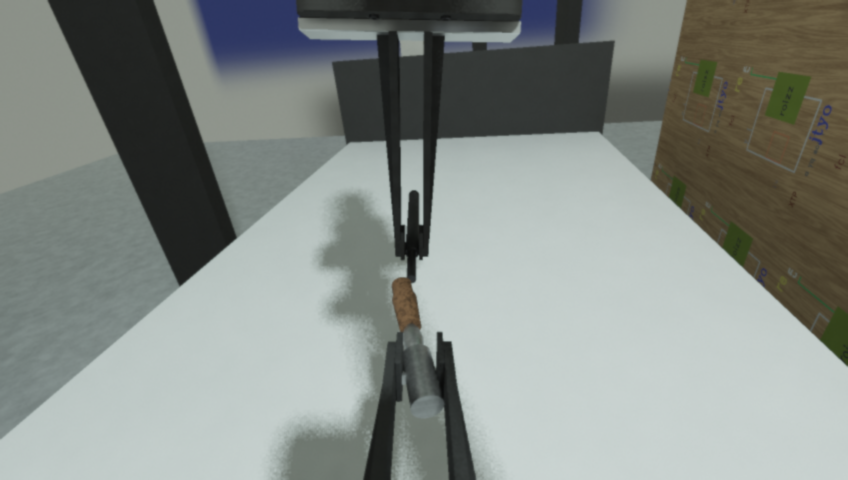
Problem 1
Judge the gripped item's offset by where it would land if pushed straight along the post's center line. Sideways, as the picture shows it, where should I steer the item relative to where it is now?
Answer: Further right

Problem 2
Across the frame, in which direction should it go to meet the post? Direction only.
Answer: right

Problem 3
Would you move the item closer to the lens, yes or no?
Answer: No

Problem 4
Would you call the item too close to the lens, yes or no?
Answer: Yes

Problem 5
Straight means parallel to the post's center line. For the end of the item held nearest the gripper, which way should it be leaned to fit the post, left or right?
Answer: left
